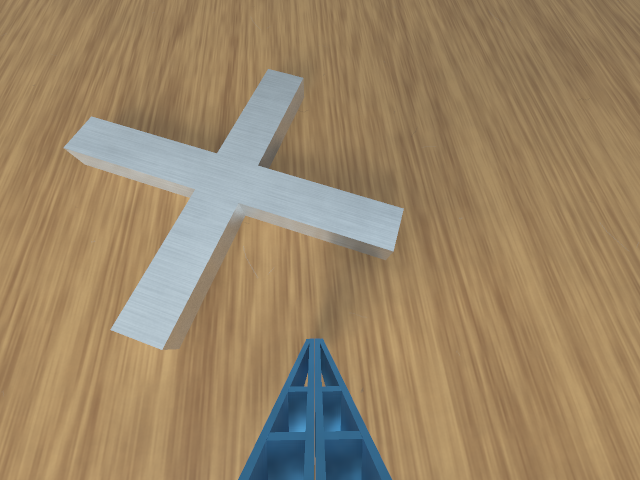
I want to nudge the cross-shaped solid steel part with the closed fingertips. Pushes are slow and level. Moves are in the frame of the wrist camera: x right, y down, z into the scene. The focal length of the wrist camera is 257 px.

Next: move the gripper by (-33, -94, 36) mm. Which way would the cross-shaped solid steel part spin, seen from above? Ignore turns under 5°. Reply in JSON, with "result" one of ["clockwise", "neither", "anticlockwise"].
{"result": "anticlockwise"}

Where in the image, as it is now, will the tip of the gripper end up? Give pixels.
(249, 130)

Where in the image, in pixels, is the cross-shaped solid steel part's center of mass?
(231, 184)
